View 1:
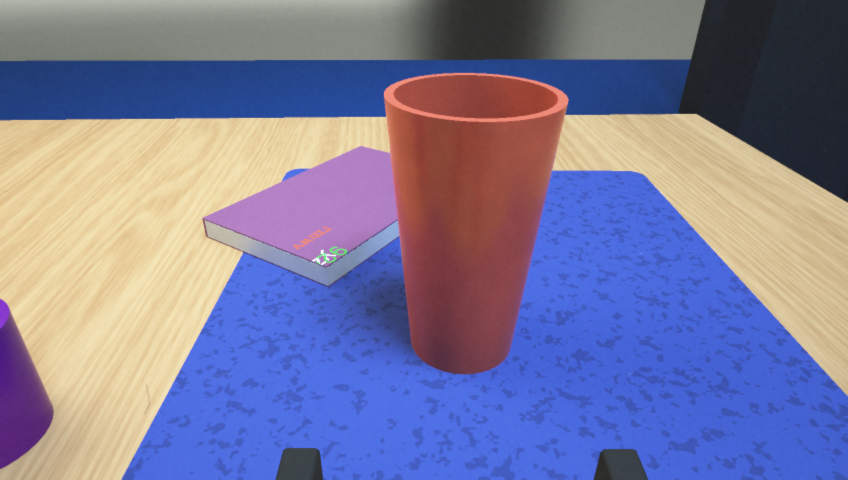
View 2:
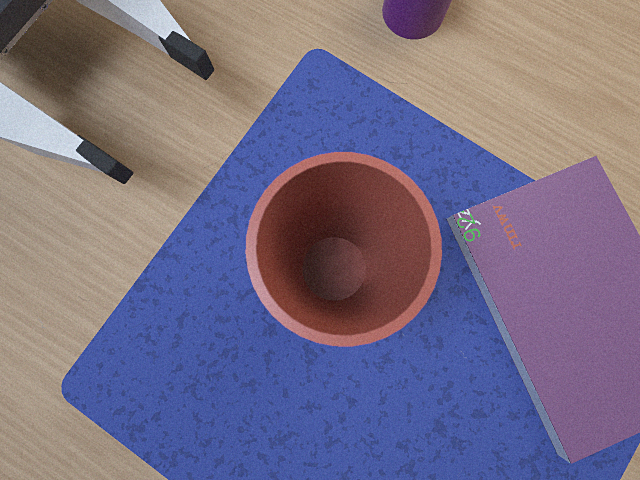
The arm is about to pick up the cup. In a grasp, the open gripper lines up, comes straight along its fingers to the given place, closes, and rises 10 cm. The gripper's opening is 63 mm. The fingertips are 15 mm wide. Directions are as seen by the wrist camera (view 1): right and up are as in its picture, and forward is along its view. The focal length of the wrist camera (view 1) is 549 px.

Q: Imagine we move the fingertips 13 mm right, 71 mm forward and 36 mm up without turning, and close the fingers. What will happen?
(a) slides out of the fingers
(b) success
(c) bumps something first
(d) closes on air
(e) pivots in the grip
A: d

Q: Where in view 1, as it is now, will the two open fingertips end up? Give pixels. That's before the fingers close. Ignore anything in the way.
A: (395, 289) and (569, 290)

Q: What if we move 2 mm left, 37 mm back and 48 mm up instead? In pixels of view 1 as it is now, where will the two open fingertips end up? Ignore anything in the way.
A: (269, 274) and (650, 277)

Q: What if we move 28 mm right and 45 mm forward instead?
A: (438, 412) and (639, 412)

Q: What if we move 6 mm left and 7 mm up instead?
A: (297, 444) and (569, 445)

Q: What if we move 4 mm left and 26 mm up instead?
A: (304, 362) and (576, 363)

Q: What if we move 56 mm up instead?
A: (323, 229) and (594, 231)

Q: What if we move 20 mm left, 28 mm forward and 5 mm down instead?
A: (269, 448) and (491, 449)
